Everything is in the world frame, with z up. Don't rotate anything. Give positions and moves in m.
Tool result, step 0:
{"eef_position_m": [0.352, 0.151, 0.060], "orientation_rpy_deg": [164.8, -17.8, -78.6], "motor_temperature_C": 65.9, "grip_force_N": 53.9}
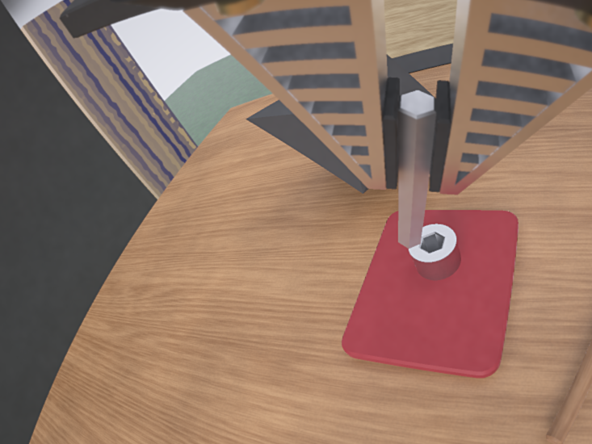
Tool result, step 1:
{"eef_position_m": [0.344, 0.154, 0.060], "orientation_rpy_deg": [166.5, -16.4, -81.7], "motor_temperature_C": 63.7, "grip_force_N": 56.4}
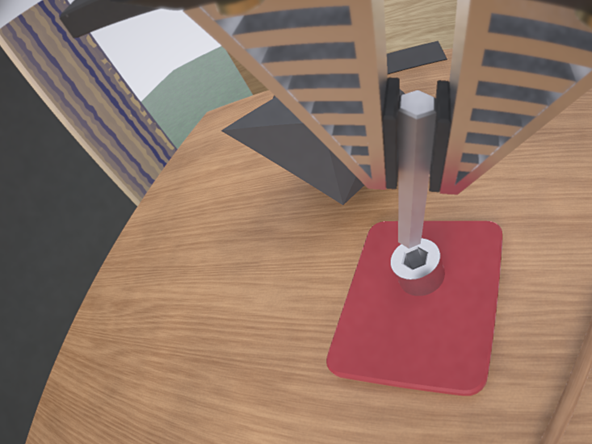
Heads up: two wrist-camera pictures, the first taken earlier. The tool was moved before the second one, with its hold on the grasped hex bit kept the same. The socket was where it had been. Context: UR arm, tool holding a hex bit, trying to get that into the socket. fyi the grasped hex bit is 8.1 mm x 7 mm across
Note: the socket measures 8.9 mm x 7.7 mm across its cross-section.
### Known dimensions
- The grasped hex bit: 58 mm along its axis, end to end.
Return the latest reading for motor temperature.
63.7 C
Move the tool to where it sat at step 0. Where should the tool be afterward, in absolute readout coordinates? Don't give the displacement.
[0.352, 0.151, 0.060]
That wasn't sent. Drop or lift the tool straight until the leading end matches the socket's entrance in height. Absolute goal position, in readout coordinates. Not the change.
[0.344, 0.154, 0.049]
